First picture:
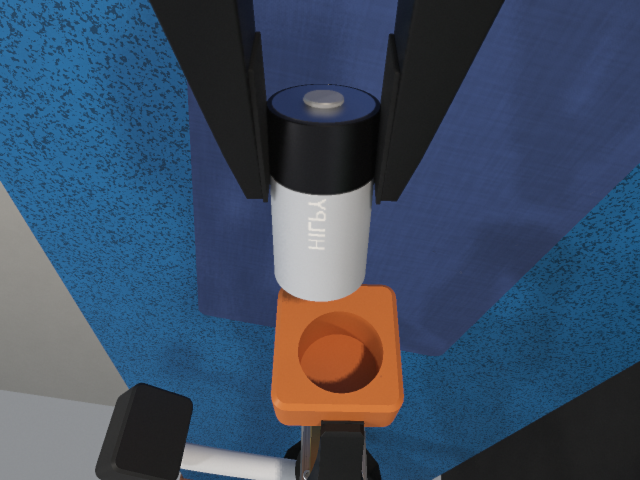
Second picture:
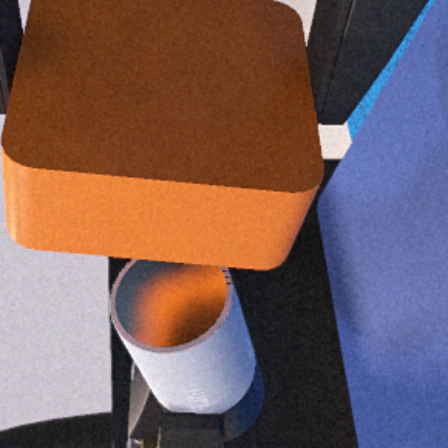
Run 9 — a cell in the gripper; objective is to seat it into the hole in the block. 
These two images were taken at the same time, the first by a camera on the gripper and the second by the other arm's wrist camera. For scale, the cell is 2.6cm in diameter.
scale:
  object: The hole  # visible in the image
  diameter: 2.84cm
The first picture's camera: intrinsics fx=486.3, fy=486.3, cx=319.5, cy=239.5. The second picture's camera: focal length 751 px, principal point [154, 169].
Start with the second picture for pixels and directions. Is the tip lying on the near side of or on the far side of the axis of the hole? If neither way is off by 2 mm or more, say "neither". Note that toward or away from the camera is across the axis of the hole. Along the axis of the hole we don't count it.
near side
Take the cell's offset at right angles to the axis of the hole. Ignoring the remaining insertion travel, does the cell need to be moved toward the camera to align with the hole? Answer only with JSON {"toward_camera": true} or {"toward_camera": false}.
{"toward_camera": false}
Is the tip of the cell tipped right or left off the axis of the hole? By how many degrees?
20° left
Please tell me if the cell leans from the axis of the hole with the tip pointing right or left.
left
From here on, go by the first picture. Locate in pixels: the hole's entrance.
[340, 350]
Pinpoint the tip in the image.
[319, 271]
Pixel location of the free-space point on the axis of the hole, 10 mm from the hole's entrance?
[341, 338]
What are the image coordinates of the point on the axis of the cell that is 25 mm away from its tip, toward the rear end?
[321, 196]
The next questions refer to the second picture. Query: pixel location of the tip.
[170, 294]
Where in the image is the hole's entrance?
[133, 156]
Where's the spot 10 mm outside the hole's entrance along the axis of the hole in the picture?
[128, 191]
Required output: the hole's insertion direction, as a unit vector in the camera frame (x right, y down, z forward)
[0.11, -0.63, -0.77]
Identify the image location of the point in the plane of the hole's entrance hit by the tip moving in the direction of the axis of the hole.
[195, 195]
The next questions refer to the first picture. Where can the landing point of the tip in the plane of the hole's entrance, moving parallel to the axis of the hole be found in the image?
[319, 319]
